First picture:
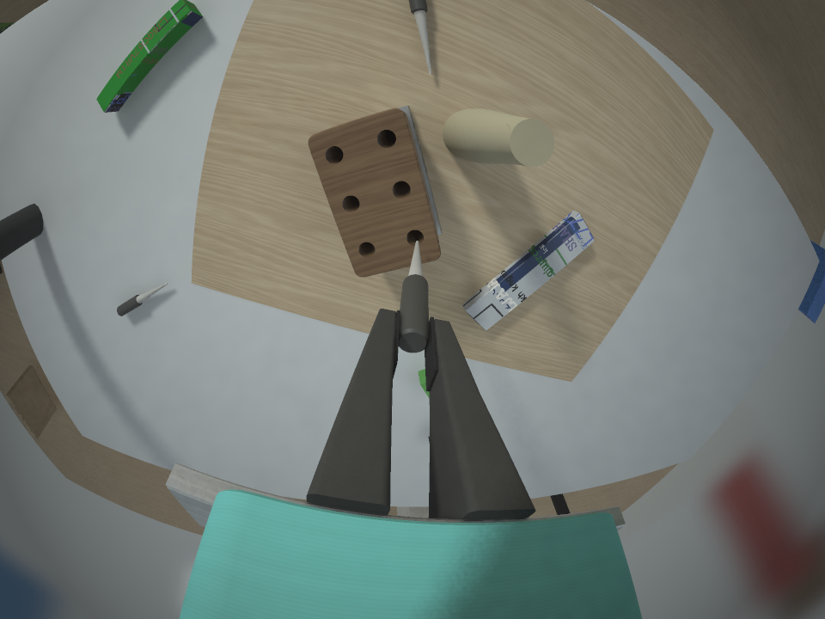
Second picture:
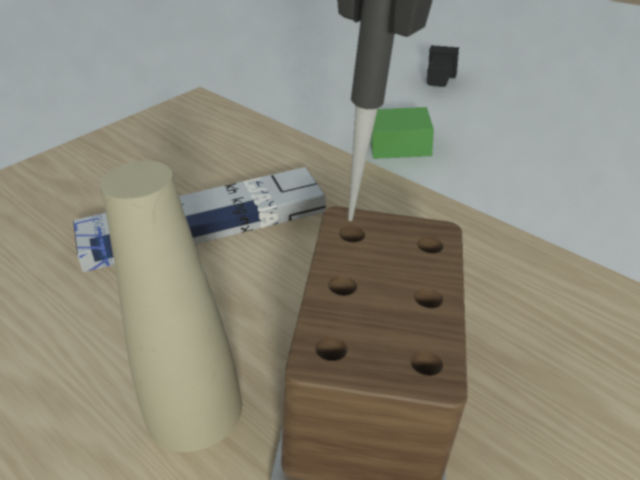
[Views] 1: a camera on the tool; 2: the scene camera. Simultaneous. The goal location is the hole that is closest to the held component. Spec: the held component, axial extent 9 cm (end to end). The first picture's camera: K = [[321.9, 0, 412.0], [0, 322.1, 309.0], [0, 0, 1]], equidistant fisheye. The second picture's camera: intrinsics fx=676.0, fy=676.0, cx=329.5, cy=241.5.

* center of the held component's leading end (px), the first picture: [417, 241]
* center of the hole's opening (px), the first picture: [415, 237]
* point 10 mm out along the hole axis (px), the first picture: [415, 243]
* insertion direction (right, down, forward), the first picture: [0.01, -0.55, 0.83]
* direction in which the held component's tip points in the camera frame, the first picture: [0.03, -0.57, 0.82]
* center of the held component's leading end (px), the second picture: [350, 219]
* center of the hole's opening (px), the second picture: [352, 234]
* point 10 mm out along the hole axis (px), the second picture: [354, 213]
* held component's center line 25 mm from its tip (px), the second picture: [358, 164]
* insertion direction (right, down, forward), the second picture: [-0.07, 0.78, 0.62]
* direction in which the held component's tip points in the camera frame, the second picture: [-0.10, 0.79, 0.60]
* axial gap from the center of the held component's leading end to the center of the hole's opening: 0.007 m
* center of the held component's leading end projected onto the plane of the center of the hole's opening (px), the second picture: [348, 233]
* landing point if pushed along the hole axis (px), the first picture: [417, 237]
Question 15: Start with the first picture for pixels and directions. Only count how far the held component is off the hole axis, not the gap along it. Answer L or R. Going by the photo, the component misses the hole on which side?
R
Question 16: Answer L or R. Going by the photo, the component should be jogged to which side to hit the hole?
L
